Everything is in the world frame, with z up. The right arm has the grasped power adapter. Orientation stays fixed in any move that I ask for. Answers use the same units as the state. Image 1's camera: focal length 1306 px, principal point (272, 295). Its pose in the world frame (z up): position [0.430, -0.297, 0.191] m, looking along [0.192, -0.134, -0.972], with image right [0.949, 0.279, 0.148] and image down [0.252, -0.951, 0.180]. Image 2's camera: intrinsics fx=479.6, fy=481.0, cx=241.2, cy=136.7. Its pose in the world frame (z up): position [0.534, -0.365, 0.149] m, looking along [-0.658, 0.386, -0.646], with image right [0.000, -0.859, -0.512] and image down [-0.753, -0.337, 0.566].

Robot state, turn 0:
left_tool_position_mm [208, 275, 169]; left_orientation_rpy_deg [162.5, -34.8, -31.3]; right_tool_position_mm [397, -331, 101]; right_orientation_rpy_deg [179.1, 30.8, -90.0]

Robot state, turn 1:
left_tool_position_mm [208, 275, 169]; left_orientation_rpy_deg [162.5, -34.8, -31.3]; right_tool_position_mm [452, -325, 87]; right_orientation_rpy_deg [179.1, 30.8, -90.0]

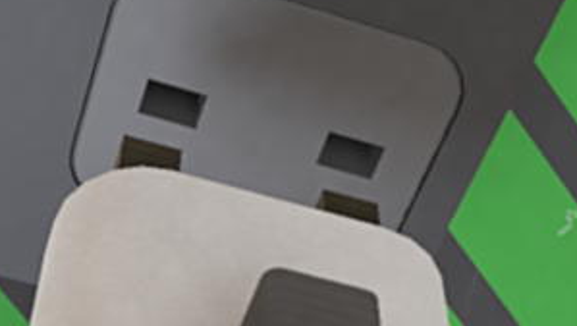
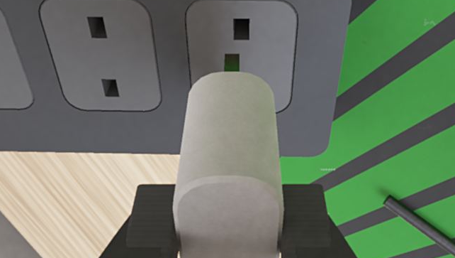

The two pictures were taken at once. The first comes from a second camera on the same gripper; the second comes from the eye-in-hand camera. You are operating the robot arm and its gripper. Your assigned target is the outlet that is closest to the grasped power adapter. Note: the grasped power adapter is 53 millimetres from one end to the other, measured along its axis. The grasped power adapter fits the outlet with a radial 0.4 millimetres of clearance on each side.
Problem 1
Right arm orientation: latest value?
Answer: [179.1, 30.8, -90.0]
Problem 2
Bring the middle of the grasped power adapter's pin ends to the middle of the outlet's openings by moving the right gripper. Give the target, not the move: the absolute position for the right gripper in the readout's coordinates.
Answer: [454, -320, 73]
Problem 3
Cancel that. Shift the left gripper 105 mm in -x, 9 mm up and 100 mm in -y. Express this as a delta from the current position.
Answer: [-105, -100, 9]
